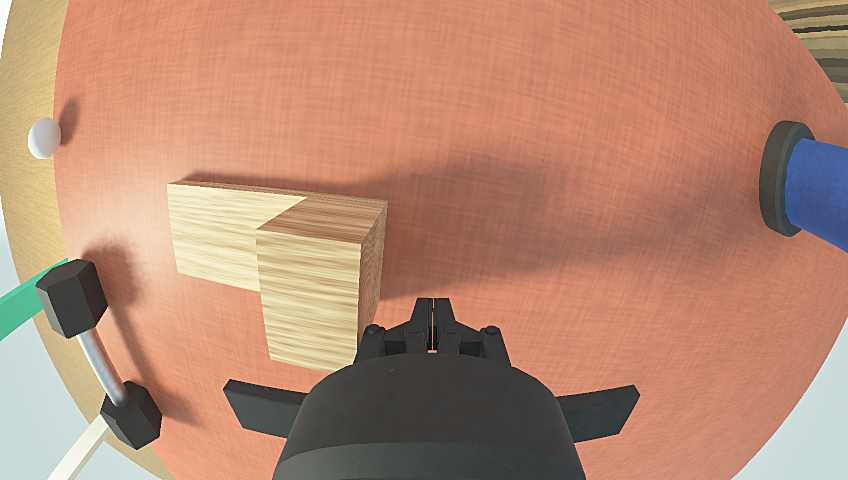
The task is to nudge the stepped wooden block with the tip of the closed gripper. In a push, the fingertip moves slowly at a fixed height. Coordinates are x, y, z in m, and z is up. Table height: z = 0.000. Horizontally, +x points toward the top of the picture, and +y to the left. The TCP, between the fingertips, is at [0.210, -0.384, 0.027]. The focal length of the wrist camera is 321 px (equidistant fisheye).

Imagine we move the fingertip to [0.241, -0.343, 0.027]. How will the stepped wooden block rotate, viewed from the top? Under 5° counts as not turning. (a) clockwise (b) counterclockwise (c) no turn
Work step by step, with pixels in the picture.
The push goes from [433, 309] to [337, 244].
In the picture, it goes mostly left.
The center of mass is at [293, 260]. Projected to the push's height, it's at [289, 264].
The push's line passes above the center of mass.
Pushing left, above the center of mass, turns it counterclockwise.
Answer: b
